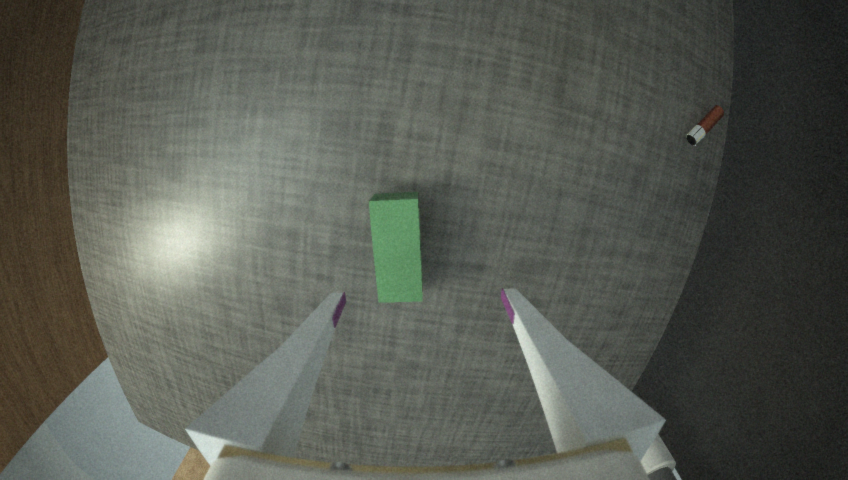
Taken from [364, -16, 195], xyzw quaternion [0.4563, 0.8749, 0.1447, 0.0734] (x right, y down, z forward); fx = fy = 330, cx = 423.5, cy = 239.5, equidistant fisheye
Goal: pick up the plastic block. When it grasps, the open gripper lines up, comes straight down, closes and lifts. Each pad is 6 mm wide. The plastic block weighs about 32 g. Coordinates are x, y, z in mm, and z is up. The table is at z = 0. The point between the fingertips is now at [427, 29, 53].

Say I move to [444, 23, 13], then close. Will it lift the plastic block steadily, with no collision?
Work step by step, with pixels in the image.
Open fingertips: [337, 281] and [461, 279]
Their height above the table: 13 mm
Way in: clear.
The fingers overlap it by 9 mm from their tips.
Width at the pads: 25 mm
Once gripped, the pads press on it head-on.
Weight: about 32 g
Center of mass: [398, 247], 21 mm horizontally from the middle of where it's gripped
The pads can hold that.
Answer: Yes.

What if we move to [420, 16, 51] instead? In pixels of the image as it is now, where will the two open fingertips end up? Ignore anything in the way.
[331, 272] and [488, 268]

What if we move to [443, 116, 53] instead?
[463, 390] and [582, 377]

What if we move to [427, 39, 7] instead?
[375, 271] and [498, 267]

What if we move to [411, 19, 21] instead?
[356, 241] and [493, 238]

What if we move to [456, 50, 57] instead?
[353, 358] and [497, 355]

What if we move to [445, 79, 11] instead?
[411, 325] and [525, 320]

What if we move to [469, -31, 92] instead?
[185, 329] and [335, 341]
